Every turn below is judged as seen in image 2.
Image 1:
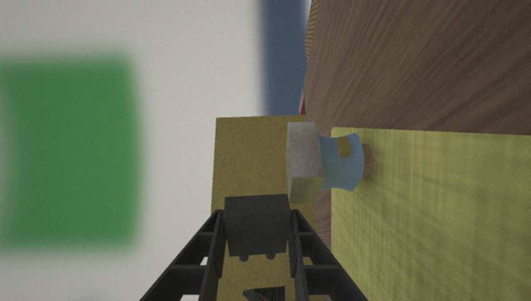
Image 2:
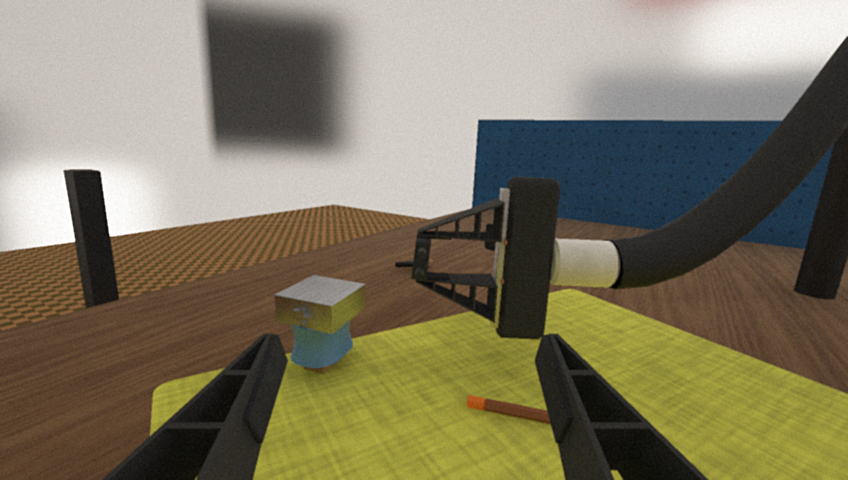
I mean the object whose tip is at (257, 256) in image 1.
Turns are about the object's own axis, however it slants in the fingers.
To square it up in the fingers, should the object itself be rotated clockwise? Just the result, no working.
No

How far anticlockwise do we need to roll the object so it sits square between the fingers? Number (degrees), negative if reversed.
4.7

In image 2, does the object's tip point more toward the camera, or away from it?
Toward
